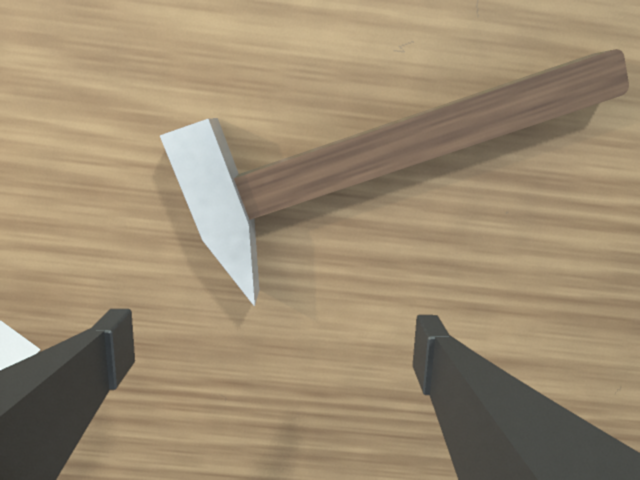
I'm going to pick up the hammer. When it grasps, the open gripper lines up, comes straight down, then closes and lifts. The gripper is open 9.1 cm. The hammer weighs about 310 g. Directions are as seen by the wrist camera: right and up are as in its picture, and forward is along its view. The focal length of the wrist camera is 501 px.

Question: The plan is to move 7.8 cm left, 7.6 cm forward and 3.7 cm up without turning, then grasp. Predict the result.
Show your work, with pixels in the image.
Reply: Open fingertips: (29, 227) and (221, 232)
Their height above the table: 1.2 cm
Way in: a finger hits the hammer at (232, 220).
Answer: A finger hits the hammer on the way in.

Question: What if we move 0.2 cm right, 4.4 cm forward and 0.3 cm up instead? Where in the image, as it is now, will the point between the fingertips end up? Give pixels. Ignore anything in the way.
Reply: (288, 311)

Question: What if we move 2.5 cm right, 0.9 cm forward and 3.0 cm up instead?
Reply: (350, 247)
